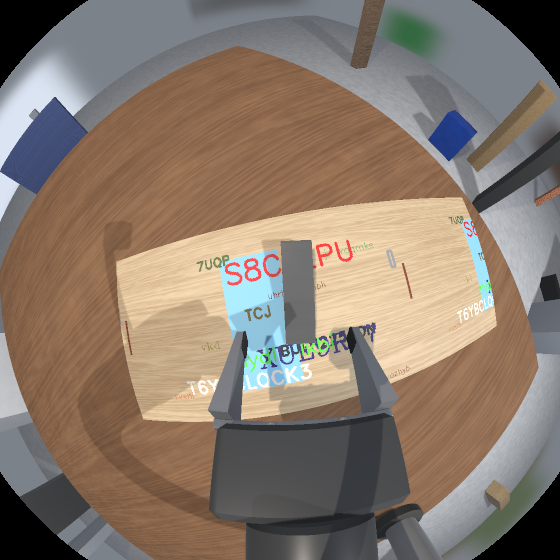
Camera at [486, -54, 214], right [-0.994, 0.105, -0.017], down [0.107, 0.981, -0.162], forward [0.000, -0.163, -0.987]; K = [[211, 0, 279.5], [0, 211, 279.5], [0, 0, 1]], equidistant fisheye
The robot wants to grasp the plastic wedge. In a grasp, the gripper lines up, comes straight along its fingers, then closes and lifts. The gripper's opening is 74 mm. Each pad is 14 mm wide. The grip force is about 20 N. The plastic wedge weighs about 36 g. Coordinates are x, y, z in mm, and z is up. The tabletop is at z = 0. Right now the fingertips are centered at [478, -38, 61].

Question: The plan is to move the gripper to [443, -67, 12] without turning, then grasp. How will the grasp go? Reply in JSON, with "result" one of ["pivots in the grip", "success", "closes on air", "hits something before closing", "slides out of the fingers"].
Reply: {"result": "hits something before closing"}

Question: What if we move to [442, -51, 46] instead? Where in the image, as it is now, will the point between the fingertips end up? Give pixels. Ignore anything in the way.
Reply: [338, 310]

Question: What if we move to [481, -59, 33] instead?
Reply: [289, 308]

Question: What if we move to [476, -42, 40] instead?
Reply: [297, 327]

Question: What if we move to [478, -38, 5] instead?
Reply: [294, 329]

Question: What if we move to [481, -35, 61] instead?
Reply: [294, 338]

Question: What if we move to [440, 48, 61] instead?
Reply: [353, 428]

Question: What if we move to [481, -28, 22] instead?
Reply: [292, 342]
